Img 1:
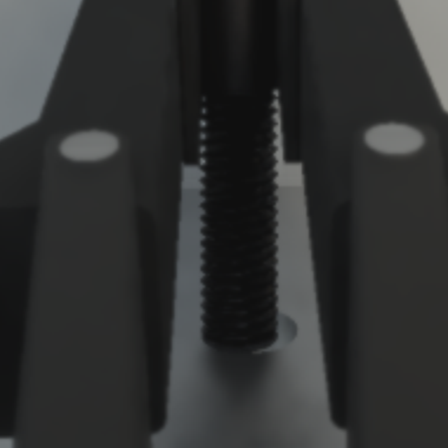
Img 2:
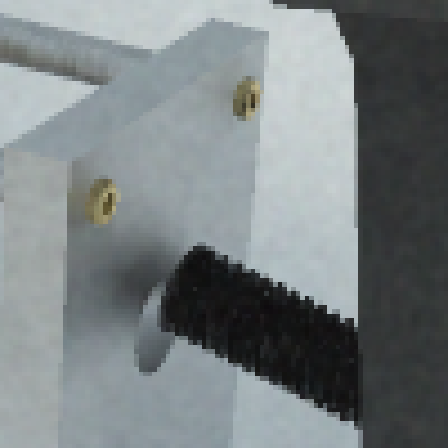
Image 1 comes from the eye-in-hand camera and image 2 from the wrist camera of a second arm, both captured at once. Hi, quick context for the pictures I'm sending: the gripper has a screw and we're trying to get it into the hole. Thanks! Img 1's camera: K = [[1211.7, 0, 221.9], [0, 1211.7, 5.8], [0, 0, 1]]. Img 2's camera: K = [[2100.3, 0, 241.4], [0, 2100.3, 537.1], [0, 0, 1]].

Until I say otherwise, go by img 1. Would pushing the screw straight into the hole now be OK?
No. Swing the screw's tail end 12° to the near side, pivoting on its tip. Move the screw 2.3 mm right and 3.9 mm to the far side. Then slide it straight in.
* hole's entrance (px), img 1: (257,329)
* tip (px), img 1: (239,339)
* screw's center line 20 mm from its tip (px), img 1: (238,183)
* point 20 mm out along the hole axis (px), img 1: (255,188)
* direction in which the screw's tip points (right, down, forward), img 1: [0.01, 1.00, 0.08]
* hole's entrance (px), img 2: (159,325)
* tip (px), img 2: (181,285)
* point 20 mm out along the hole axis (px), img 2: (338,377)
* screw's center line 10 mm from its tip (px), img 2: (265,328)
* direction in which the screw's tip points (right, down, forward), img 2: [-0.86, -0.46, 0.22]
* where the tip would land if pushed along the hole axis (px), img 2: (171,283)
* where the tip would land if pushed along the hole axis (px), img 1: (239,346)
